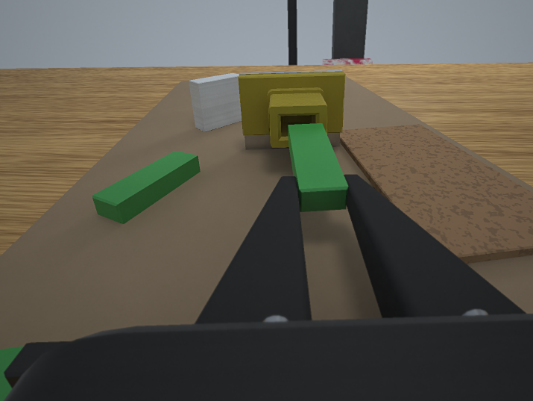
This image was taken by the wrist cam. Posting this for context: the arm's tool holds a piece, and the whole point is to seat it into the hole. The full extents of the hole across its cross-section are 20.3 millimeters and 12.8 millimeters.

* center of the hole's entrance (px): x=298, y=127
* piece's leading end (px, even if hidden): x=304, y=132
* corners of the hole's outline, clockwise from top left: x=280, y=117, x=316, y=116, x=315, y=136, x=281, y=137
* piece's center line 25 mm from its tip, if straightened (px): x=308, y=151
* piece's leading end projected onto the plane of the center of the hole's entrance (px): x=304, y=130
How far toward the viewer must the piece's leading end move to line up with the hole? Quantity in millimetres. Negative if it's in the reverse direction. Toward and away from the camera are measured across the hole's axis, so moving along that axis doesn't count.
+2.9
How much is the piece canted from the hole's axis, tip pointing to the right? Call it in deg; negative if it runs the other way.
-2
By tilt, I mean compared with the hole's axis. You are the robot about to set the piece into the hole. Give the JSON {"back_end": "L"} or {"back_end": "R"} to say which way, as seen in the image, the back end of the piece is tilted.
{"back_end": "R"}
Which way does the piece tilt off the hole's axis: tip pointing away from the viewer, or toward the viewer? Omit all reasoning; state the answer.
toward
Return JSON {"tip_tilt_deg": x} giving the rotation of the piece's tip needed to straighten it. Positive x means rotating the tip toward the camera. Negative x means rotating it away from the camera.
{"tip_tilt_deg": -6}
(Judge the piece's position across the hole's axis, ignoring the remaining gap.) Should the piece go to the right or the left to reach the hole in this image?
The left
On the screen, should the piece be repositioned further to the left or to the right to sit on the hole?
It should be repositioned further to the left.
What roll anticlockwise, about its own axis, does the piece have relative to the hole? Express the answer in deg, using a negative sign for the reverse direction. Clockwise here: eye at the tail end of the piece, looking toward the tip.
0
